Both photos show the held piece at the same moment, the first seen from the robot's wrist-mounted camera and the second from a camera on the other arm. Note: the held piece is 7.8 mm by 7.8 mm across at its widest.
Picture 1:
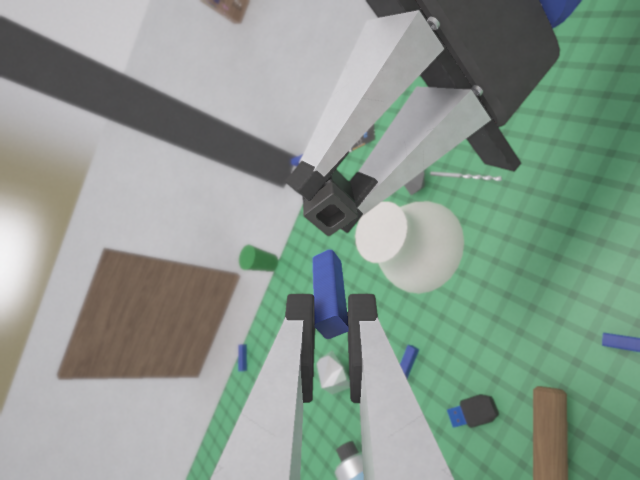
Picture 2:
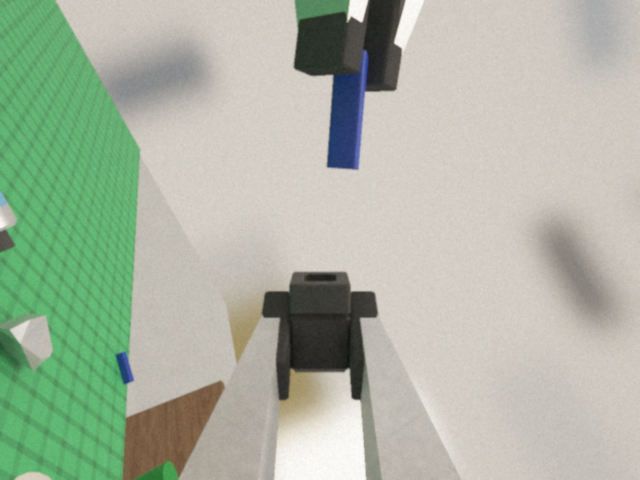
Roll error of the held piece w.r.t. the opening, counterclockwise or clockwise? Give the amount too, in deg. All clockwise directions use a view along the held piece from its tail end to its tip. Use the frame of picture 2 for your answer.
Clockwise, 11°

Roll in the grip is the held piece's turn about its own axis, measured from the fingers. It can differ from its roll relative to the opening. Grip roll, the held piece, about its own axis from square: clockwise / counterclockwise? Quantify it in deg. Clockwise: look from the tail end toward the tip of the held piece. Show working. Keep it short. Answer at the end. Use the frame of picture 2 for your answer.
Across its tip, its midline runs from (328, 167) to (357, 169)
Square in the fingers, that would run from (331, 168) to (355, 169)
So it's rolled about 29° counterclockwise
Final answer: Counterclockwise, 29°

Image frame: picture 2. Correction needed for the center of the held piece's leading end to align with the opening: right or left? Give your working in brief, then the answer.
Tip at (342, 168), opening at (320, 277)
Gap along the axis ≈ 28.6 mm
Pushed straight in, it lands at (342, 277)
Its miss has a component of 22.0 px right
Scale that way ≈ 3.74 px/mm
Offset = 22.0 / 3.74 = 5.9 mm
Final answer: Left

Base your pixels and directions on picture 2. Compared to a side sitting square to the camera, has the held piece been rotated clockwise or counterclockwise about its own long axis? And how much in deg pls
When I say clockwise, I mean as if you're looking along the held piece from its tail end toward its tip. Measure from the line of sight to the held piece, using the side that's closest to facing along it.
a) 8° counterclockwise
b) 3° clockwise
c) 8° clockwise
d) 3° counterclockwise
c

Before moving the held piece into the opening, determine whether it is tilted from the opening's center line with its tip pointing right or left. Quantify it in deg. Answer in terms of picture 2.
Left, 4°

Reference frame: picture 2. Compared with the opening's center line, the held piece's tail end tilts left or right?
Right
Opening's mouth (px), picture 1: (330, 216)
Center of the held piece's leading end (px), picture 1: (327, 260)
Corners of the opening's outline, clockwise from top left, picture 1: (314, 216), (332, 203), (347, 216), (329, 229)
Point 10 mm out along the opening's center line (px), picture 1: (333, 233)
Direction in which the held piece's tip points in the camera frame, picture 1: [-0.03, -0.61, 0.79]
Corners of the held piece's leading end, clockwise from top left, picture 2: (325, 167), (356, 169), (359, 170), (330, 168)
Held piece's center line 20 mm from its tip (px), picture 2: (349, 88)
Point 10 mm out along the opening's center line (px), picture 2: (320, 240)
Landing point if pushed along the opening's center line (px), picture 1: (320, 207)
